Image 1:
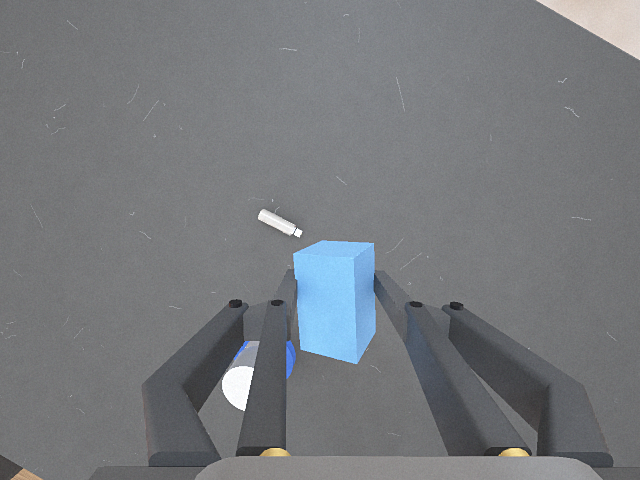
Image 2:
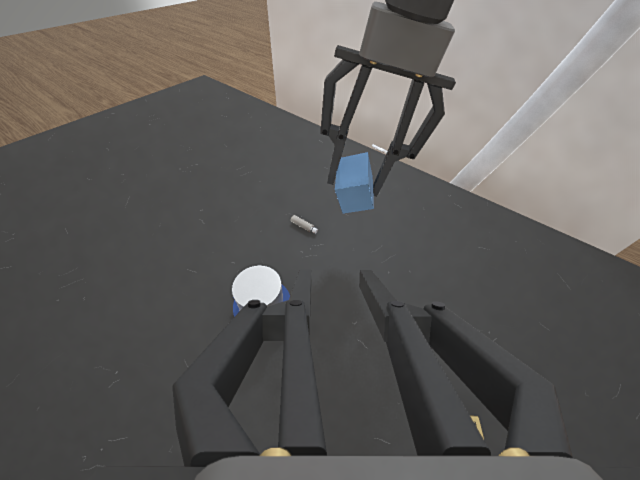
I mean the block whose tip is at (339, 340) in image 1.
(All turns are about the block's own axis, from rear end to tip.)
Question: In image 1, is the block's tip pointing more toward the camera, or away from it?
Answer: Away
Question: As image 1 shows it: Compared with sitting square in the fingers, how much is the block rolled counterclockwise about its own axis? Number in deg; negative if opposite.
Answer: -28
